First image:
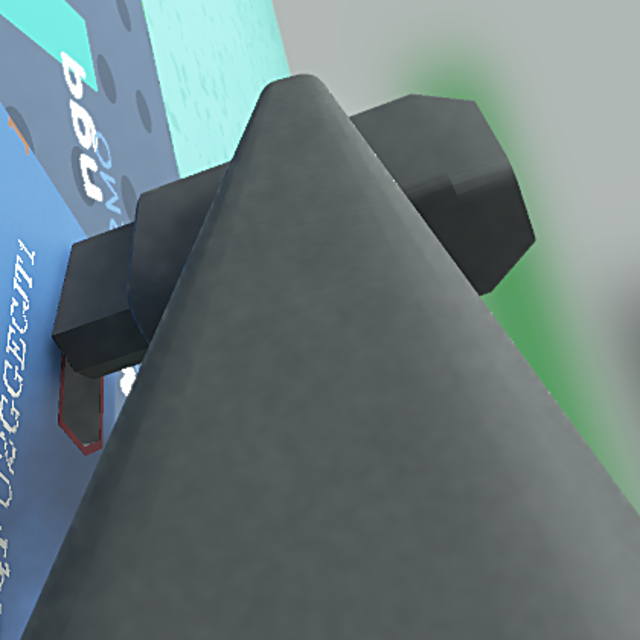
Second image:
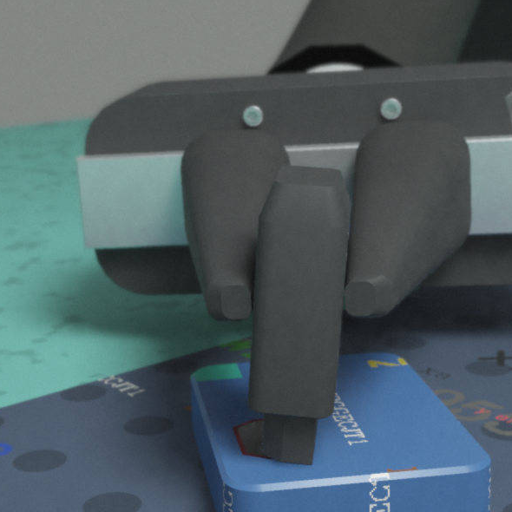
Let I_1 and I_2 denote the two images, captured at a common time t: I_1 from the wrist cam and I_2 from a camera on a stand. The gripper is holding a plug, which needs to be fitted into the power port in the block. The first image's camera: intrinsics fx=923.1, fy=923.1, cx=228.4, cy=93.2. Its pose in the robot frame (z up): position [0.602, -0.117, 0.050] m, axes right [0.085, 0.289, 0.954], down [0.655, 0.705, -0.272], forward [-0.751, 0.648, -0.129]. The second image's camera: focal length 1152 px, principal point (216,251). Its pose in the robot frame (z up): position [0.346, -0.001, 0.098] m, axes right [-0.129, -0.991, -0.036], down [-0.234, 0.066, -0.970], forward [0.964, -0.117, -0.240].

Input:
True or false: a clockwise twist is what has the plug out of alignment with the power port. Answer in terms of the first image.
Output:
True
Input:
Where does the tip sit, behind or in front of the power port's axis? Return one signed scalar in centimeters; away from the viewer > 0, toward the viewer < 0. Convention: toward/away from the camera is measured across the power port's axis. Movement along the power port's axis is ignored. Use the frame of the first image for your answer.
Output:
0.04
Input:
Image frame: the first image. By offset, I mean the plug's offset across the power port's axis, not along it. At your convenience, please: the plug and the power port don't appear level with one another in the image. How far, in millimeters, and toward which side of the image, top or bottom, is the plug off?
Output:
Toward the top, 5.9 mm
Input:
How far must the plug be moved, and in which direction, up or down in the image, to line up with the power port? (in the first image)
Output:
5.9 mm down
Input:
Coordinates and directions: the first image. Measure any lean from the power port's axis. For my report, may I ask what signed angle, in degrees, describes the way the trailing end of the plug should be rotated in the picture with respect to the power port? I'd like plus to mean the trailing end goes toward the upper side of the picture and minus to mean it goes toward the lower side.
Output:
-4°
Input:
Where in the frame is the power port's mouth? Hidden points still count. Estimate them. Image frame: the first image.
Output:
(83,371)
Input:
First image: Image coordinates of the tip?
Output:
(79,316)
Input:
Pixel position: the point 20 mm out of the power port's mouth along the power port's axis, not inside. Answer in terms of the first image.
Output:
(254,328)
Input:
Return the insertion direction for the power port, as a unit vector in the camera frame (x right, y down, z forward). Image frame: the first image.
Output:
[-0.95, 0.27, 0.13]
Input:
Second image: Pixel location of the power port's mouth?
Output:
(268,438)
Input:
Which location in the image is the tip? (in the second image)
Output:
(289,444)
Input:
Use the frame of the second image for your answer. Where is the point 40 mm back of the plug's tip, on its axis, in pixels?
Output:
(304,231)
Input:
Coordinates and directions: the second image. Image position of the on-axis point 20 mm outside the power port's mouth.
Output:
(265,335)
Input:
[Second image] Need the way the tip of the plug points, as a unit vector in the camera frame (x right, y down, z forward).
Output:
[-0.05, 0.96, 0.27]
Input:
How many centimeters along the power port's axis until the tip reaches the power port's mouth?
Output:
0.06 cm
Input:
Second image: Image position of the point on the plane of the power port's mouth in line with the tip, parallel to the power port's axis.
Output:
(290,447)
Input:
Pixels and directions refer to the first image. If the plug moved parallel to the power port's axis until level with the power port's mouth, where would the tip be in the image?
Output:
(74,317)
